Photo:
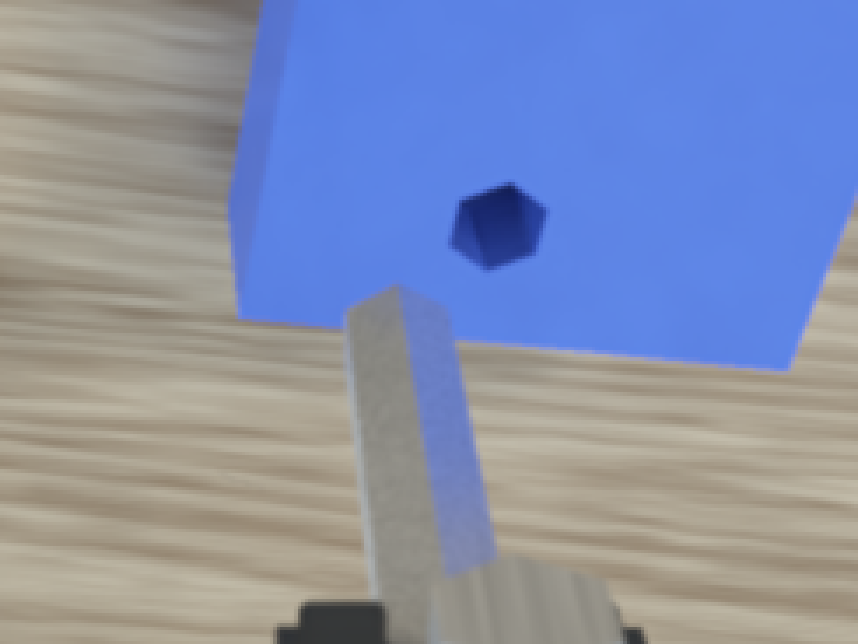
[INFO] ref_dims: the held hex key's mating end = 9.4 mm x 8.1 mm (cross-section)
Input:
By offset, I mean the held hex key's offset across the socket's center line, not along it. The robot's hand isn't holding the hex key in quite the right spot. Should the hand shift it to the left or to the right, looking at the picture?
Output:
It should shift it to the right.

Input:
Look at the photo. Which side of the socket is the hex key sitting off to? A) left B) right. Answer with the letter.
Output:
A

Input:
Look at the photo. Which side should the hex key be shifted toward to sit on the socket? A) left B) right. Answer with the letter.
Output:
B

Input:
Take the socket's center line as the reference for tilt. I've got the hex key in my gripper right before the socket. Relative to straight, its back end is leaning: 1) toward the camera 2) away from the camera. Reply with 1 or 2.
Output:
1

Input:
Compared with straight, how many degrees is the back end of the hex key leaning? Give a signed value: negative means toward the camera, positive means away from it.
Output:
-5°

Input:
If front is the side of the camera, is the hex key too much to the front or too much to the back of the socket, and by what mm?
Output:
Too much to the front, 9 mm.

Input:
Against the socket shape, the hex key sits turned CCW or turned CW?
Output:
CCW
